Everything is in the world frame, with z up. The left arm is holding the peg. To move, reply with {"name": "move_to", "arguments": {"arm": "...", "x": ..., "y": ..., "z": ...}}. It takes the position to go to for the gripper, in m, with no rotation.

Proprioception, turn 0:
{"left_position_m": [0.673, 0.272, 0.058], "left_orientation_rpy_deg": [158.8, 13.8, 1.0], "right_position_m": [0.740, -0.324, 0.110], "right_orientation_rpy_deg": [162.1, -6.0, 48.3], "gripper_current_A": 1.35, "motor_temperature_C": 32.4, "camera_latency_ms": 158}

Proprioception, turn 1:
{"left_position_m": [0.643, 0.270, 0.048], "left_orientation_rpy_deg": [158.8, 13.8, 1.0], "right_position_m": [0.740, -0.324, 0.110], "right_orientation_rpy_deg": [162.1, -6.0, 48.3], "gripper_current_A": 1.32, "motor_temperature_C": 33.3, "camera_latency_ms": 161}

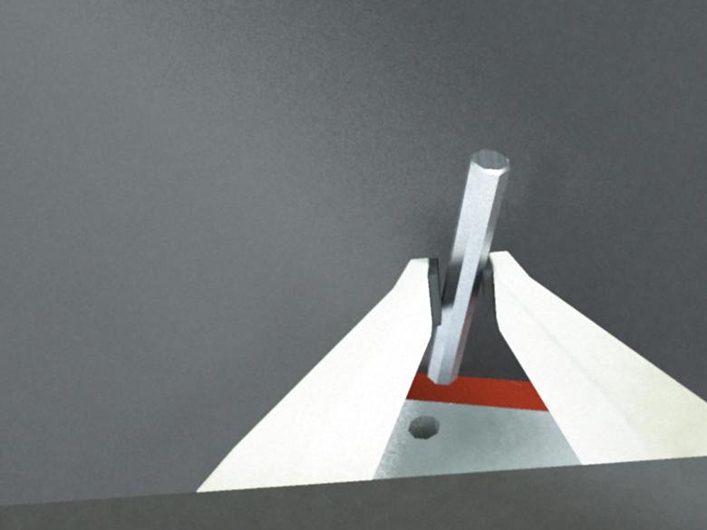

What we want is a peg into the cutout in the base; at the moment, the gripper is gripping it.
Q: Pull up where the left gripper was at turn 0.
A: [0.673, 0.272, 0.058]

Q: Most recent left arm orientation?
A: [158.8, 13.8, 1.0]
